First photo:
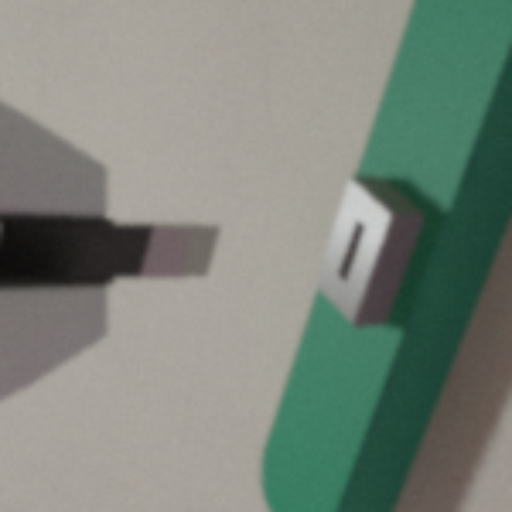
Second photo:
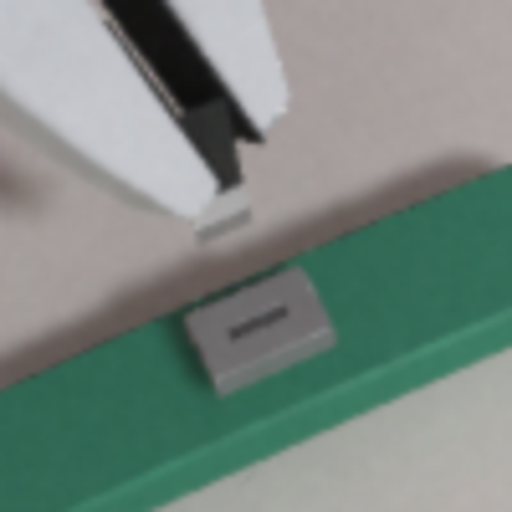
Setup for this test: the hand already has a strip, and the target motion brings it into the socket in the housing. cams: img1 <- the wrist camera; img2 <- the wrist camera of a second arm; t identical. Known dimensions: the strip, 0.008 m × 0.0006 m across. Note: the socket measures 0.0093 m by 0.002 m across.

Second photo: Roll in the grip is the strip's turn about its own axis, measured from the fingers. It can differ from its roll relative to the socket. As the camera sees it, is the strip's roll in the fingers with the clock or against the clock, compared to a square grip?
with the clock
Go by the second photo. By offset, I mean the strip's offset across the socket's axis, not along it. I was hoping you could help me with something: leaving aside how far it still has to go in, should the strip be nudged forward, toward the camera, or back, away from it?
forward
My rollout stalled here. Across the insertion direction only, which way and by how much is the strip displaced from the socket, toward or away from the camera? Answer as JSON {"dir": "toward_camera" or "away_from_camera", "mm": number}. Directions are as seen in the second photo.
{"dir": "away_from_camera", "mm": 2}
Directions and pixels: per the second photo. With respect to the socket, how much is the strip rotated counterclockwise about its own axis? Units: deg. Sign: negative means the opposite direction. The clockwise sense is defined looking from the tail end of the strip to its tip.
0
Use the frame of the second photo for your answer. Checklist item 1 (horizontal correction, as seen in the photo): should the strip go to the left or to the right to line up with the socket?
Right
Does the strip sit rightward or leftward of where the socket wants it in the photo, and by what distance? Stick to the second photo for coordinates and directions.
Leftward, 1 mm
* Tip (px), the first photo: (212, 251)
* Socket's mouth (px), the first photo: (351, 251)
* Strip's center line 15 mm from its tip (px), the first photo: (110, 250)
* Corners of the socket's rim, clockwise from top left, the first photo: (357, 221), (364, 227), (345, 280), (339, 274)
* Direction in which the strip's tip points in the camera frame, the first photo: [0.76, -0.02, 0.65]
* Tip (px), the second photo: (225, 232)
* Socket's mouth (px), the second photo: (257, 321)
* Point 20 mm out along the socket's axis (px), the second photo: (241, 256)
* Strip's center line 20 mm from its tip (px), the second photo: (206, 154)
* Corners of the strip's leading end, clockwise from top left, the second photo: (198, 242), (251, 218), (252, 222), (199, 245)
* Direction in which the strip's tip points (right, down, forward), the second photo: [0.01, 0.33, 0.95]
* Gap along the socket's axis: 25 mm
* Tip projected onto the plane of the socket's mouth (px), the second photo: (246, 314)
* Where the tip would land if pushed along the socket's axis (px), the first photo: (359, 251)
